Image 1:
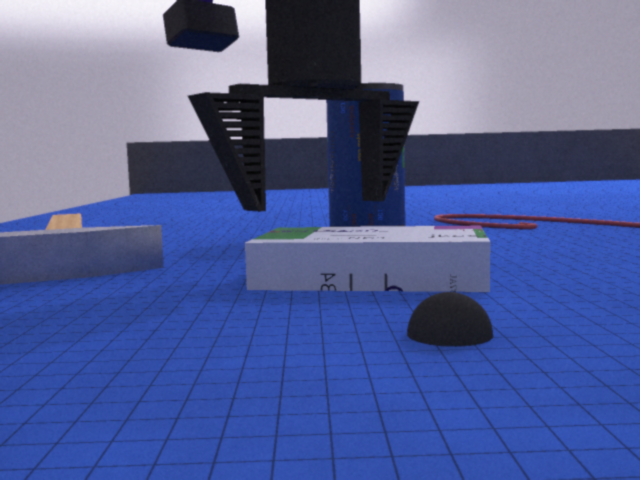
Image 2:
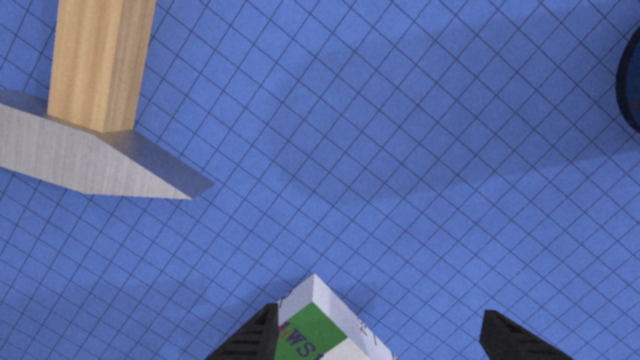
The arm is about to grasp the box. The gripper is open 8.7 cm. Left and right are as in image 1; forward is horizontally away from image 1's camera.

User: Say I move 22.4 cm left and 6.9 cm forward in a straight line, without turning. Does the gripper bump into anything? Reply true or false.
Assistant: false
